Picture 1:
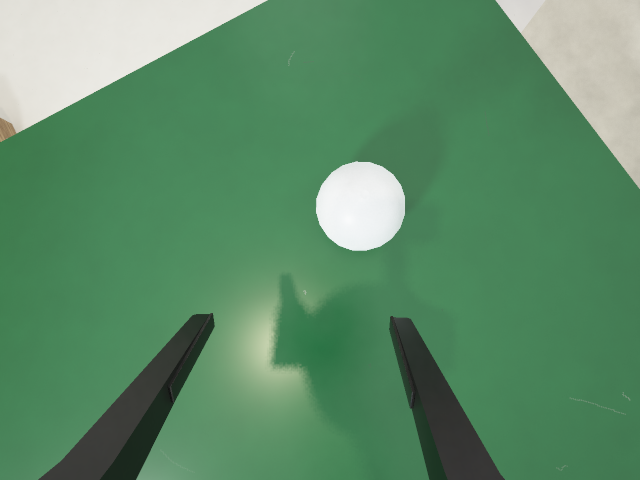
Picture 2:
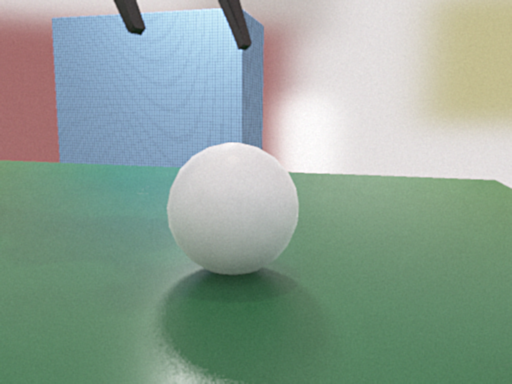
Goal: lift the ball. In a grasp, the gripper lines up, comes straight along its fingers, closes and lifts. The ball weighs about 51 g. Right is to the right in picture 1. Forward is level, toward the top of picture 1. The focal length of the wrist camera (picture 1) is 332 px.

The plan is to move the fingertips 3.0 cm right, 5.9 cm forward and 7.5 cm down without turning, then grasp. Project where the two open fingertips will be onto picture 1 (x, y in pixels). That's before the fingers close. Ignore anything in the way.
(309, 209) and (414, 210)

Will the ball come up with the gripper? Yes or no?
Yes

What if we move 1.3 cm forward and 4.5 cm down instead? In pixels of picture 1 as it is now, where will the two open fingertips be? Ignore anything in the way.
(245, 284) and (372, 286)

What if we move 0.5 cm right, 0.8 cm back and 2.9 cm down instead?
(246, 332) and (390, 335)

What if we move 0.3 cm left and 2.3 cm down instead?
(224, 314) and (372, 317)

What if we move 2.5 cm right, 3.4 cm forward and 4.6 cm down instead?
(295, 244) and (420, 245)
